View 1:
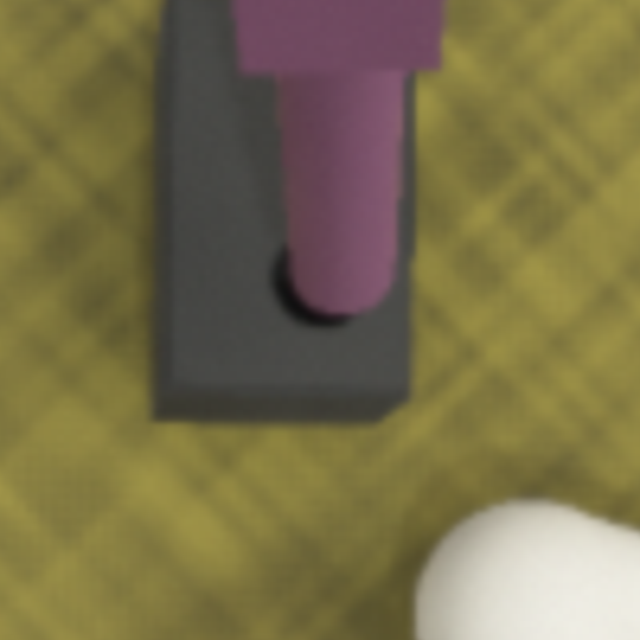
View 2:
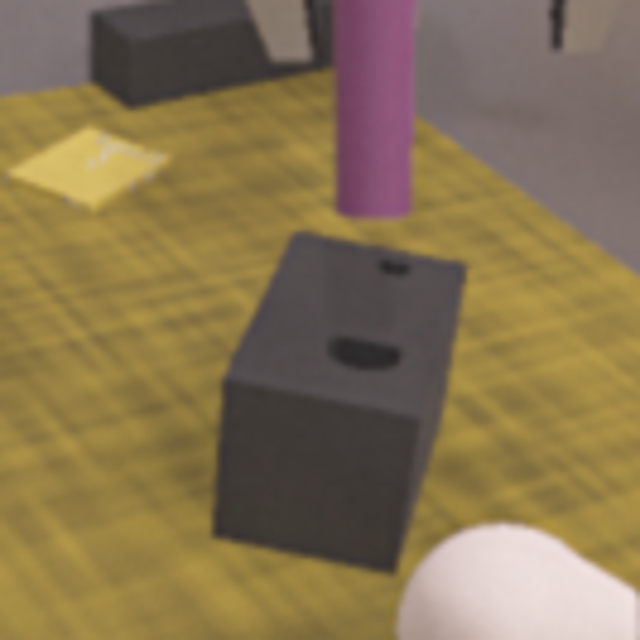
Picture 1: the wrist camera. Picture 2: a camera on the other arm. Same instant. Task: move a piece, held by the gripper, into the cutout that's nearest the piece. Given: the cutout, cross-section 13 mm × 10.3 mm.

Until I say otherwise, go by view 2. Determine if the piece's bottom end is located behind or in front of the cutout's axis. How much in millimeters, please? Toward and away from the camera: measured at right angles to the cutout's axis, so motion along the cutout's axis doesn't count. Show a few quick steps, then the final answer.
View 2: bottom at (372, 211), cutout at (364, 348)
View 1: bottom at (342, 266), cutout at (321, 278)
Let g be the gap along the axis, d the offset away from view 2's camera, and s the offset to the right in view 2
s ≈ -1.5 mm
In view 2 it looks 21.6 mm out along the axis: 0.86 g + 0.51 d = 21.6
In view 1 it looks 1.4 mm across the axis (right is positive): -0.65 d + 0.76 s = 1.4
Solving: g = 27.4 mm, d = -3.9 mm
Final answer: in front, 3.9 mm
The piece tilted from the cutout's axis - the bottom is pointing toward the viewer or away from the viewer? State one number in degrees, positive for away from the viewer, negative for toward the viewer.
-14
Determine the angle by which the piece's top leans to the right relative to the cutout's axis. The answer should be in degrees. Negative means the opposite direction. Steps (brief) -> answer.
Bottom at (372, 211)
30 mm back along its center line: (375, 13)
If it were straight, that would be at (396, 27)
The difference has a component of 23.0 px to the left
At about 6.63 px/mm, that's 23.0 / 6.63 = 3.5 mm
Its top leans asin(3.5 / 30) = 7° that way, so its bottom points to the right
Final answer: -7
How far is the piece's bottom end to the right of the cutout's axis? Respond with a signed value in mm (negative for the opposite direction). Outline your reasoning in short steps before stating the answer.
Bottom at (372, 211), cutout at (364, 348)
Gap along the axis ≈ 27.4 mm
Pushed straight in, it lands at (354, 358)
Its miss has a component of 8.9 px to the left
Scale that way ≈ 5.85 px/mm
Offset = 8.9 / 5.85 = 1.5 mm
Final answer: -1.5
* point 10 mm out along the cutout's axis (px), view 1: (331, 262)
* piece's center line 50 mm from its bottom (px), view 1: (340, 36)
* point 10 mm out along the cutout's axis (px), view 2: (371, 297)
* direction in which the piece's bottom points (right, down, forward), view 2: [-0.01, 0.90, 0.44]
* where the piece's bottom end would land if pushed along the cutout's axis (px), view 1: (313, 307)
